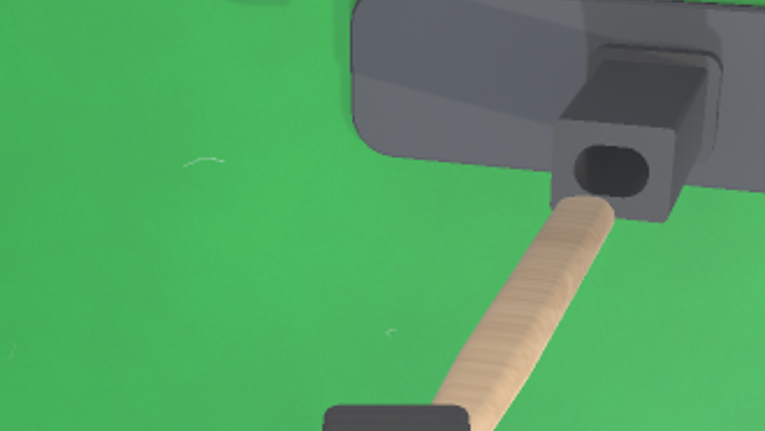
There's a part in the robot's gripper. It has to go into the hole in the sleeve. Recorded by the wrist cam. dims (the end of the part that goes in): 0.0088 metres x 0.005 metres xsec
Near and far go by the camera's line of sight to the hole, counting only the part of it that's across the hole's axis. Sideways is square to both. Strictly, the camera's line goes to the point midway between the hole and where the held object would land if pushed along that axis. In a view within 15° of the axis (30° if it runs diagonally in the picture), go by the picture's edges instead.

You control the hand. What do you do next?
It's lined up and straight, so slide it straight in.
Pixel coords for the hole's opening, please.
[611, 171]
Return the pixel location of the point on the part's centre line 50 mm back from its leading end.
[507, 342]
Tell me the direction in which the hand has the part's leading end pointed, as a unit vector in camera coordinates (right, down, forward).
[0.29, -0.48, 0.83]
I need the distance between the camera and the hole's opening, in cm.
25.8 cm
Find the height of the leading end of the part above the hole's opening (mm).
16.5 mm
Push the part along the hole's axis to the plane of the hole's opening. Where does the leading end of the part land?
[611, 171]
